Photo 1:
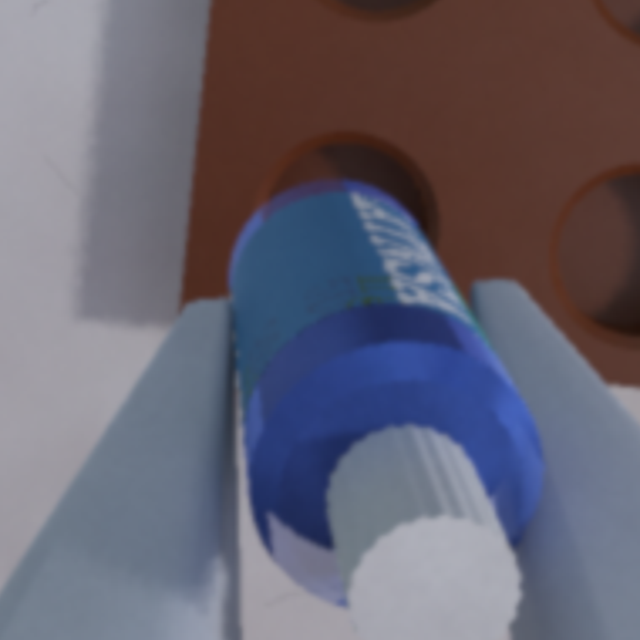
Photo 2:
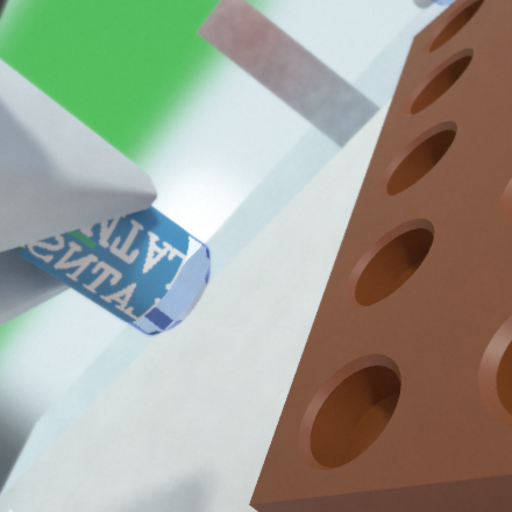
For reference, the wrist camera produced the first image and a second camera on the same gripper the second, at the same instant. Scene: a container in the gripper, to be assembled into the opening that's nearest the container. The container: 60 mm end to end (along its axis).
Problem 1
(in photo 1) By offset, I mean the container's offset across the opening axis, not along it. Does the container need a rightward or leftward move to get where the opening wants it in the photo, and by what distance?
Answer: Rightward, 2.2 mm

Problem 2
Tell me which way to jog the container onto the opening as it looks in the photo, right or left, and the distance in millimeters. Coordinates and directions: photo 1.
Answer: Right, 2.2 millimeters

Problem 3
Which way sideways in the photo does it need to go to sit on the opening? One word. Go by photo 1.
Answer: right

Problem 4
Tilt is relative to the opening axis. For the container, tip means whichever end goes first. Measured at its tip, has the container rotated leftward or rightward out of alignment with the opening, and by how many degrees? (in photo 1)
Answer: Leftward, 7°

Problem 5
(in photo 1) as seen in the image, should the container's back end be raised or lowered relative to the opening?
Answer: it should be raised.

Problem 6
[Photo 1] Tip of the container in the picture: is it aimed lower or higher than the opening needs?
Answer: higher
